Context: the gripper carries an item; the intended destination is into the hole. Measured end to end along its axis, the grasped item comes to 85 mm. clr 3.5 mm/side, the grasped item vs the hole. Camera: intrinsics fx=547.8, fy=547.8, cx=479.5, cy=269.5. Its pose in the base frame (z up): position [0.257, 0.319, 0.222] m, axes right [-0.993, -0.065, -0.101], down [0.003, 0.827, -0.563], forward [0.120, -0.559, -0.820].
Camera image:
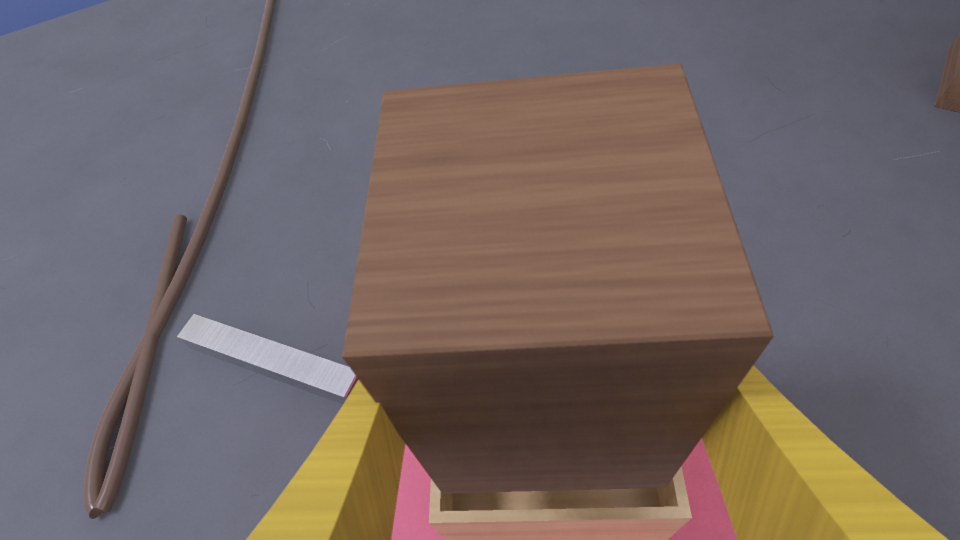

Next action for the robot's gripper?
It's lined up and straight, so slide it straight in.
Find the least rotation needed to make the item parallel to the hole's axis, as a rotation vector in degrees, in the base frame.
[0, -1, 0]
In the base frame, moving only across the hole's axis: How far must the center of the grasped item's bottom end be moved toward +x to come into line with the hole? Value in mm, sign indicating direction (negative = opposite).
-1
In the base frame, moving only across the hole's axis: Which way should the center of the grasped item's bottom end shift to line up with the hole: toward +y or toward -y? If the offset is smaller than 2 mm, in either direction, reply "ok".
ok
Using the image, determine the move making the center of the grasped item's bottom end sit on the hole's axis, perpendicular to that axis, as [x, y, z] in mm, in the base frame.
[-1.2, -1.3, 0.0]
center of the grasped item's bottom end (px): (544, 386)
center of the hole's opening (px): (548, 395)
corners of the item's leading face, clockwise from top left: (449, 306), (630, 295), (665, 488), (442, 493)
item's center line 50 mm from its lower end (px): (541, 296)
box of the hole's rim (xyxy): [439, 300, 678, 511]
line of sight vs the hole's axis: 21°
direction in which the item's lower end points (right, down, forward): [0.11, 0.56, 0.82]
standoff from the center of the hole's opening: 11 mm
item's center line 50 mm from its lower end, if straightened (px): (543, 296)
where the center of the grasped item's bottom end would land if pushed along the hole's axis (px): (544, 399)
